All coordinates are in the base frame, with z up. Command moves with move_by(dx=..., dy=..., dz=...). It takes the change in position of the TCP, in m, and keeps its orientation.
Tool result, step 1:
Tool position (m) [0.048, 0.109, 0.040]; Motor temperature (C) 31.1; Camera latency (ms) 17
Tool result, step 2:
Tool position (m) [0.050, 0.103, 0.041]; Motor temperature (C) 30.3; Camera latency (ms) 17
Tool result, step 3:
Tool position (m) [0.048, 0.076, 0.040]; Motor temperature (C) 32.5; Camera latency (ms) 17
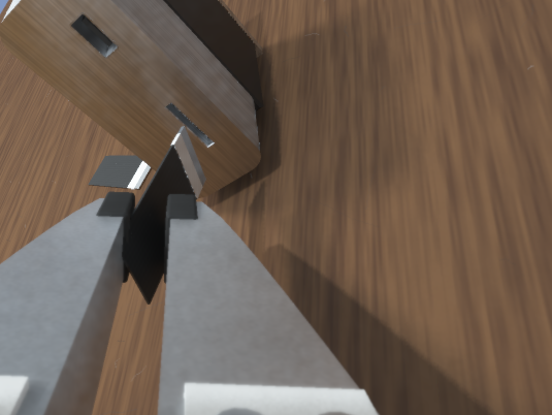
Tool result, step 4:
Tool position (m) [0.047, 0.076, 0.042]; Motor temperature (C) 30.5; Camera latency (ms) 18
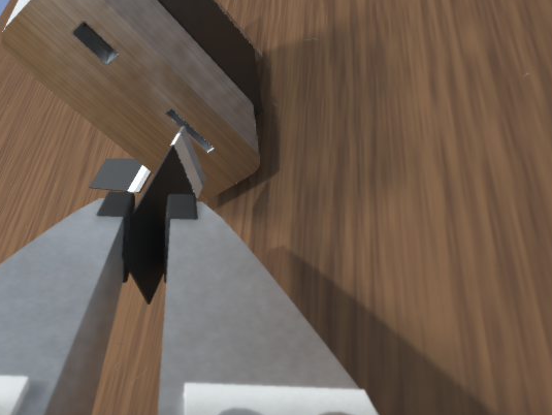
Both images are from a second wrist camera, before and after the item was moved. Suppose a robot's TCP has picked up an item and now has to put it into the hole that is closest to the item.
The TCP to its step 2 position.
move_by(dx=0.003, dy=0.027, dz=-0.001)

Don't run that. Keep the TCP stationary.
move_by(dx=0.000, dy=0.000, dz=0.000)
